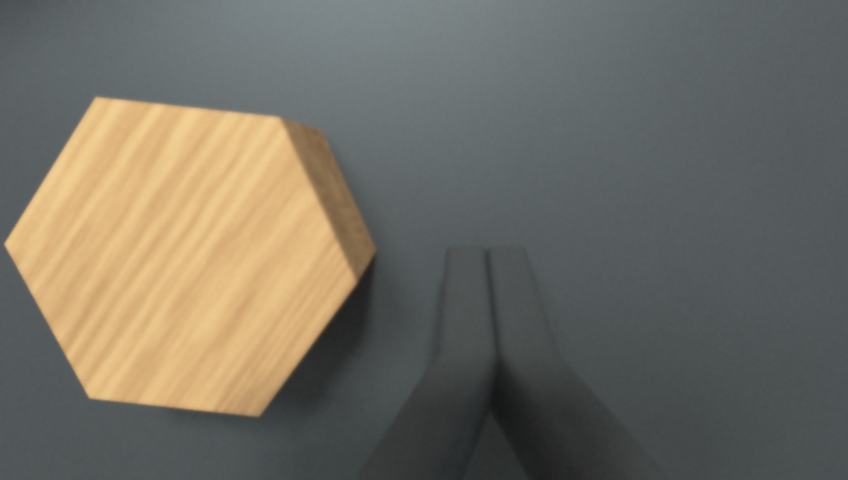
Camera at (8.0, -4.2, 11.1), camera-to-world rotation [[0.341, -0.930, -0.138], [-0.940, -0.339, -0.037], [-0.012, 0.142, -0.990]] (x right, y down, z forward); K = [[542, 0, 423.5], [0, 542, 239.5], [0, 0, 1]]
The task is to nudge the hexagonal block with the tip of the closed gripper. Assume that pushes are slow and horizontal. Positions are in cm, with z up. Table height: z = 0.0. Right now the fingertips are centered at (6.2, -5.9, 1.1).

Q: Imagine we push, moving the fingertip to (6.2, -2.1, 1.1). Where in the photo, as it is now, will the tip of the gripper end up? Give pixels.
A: (291, 212)

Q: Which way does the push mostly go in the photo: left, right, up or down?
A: left

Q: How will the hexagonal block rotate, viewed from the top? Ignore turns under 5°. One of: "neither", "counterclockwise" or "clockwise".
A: counterclockwise

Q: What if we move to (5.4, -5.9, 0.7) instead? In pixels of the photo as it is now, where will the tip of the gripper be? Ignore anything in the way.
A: (466, 316)

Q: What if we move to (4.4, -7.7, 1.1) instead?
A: (535, 396)

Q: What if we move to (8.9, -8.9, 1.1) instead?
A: (685, 202)

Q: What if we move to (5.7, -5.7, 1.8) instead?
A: (464, 310)
